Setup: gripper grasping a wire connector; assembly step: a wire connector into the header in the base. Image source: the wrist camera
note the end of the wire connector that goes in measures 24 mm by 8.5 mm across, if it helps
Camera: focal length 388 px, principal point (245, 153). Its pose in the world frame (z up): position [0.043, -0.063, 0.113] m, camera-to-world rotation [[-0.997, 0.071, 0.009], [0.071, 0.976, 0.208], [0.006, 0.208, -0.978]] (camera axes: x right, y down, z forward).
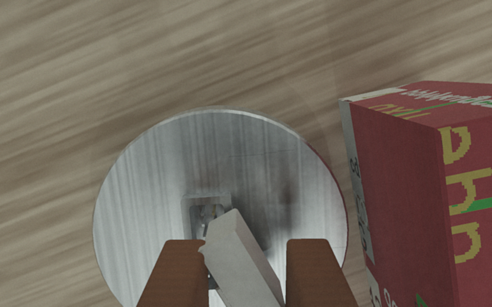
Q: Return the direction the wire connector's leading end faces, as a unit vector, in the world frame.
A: [0.02, 0.04, -1.00]

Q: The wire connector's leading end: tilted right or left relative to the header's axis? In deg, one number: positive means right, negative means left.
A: -0.6

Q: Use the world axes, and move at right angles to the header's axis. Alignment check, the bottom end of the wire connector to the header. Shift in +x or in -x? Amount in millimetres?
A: 9.3 mm +x

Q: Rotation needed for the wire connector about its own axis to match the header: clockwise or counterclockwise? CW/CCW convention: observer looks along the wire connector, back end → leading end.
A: Clockwise

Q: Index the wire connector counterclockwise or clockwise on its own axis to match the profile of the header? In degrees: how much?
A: 25.4 degrees clockwise

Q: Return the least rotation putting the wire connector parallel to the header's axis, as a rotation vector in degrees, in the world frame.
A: [-2, 1, 0]

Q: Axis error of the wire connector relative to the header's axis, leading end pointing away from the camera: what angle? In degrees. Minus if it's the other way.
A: 2.6

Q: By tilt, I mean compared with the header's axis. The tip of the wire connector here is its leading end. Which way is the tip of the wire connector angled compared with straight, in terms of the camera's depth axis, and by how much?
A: Away from the camera, 2.6°

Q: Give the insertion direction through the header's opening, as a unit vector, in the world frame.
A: [0.00, 0.00, -1.00]

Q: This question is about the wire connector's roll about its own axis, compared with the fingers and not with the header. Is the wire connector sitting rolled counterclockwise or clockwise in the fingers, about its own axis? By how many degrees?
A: 29.0 degrees counterclockwise
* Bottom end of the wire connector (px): (244, 253)
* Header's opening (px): (210, 248)
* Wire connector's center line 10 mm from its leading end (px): (245, 270)
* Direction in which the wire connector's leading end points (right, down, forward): [-0.02, -0.16, 0.99]
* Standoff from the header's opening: 2.9 mm
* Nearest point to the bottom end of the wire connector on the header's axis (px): (209, 253)
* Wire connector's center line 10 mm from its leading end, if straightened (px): (245, 272)
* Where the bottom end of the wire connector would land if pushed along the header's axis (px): (244, 248)
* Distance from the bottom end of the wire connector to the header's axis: 9.3 mm
